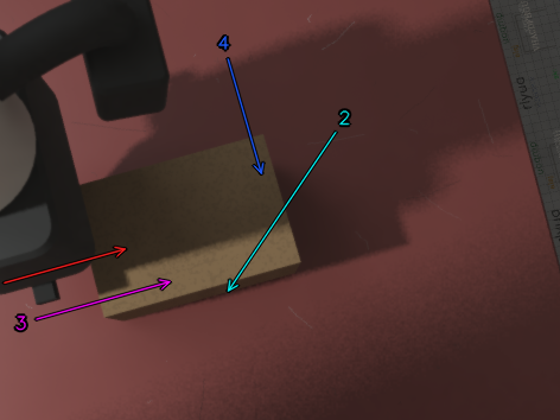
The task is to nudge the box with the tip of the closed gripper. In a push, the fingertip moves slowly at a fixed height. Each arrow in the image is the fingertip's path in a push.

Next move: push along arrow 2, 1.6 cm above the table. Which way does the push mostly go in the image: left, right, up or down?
down

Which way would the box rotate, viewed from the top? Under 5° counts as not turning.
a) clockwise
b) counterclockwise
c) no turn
a
